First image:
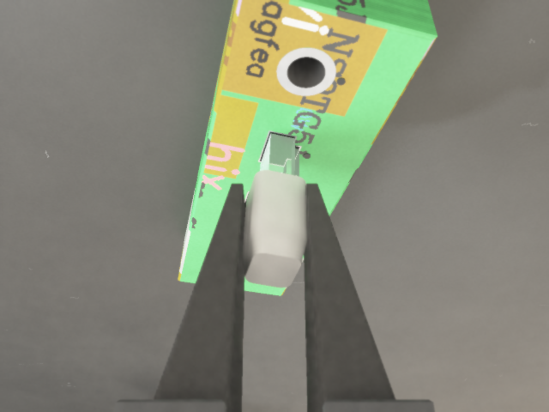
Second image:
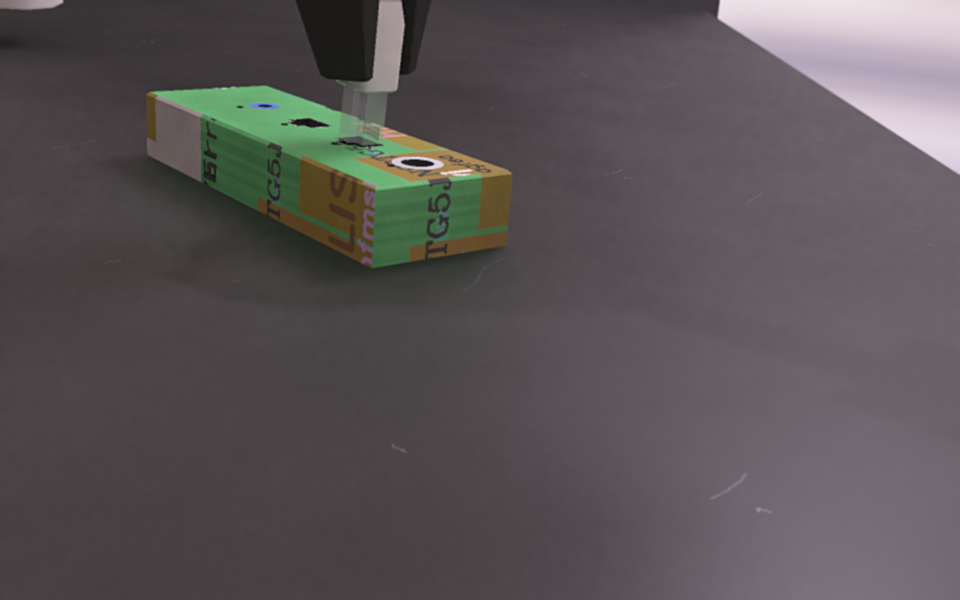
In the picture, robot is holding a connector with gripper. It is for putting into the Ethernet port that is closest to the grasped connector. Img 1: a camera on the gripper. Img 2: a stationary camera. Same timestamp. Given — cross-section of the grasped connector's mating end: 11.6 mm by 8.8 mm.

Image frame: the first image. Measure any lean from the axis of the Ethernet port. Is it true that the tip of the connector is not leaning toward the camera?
Yes

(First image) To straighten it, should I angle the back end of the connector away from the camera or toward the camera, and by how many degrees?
Away from the camera, 5 degrees
